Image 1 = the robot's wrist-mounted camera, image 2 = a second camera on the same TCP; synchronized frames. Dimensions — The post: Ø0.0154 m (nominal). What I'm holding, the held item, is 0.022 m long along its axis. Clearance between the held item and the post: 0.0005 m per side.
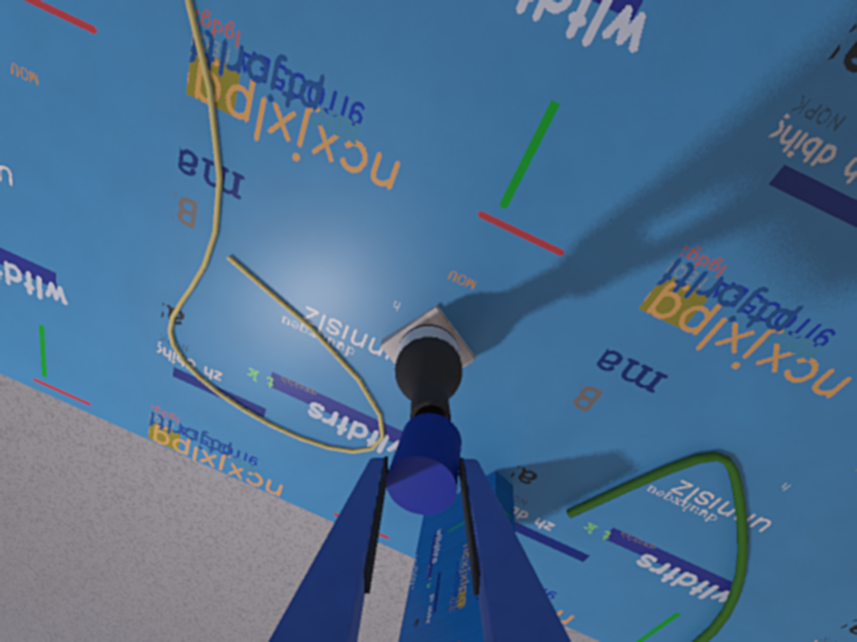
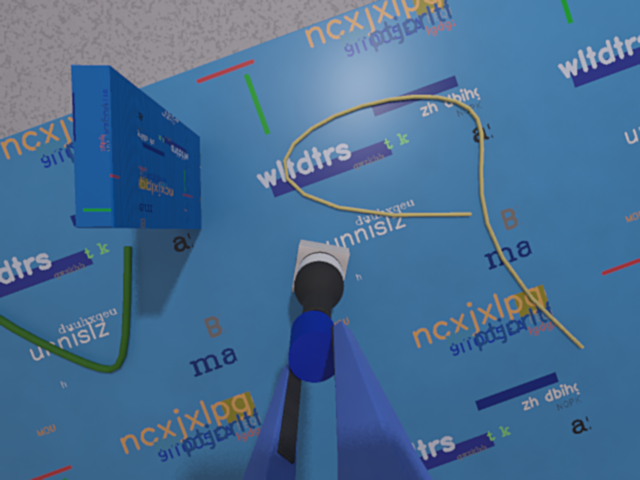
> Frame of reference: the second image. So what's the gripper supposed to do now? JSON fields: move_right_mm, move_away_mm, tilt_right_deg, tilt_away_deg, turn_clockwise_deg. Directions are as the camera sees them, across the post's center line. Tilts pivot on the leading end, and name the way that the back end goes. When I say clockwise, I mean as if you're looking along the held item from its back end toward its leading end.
{"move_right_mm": 1.0, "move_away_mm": 0.8, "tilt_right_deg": -5, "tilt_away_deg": 8, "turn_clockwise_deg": 0}
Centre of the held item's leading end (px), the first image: x=431, y=439
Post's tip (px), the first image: x=430, y=419
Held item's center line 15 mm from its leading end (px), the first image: x=424, y=469
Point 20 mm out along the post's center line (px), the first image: x=432, y=453
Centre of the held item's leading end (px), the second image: x=313, y=332
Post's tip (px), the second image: x=316, y=322
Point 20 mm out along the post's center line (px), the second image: x=314, y=346
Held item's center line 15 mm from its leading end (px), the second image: x=314, y=348
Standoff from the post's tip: 10.5 mm
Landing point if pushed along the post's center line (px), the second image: x=314, y=320
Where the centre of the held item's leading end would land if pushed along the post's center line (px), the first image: x=430, y=423
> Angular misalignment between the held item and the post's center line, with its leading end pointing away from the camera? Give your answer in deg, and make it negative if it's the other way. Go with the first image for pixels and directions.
-2
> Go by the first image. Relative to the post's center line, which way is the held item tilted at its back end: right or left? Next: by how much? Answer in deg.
9° left
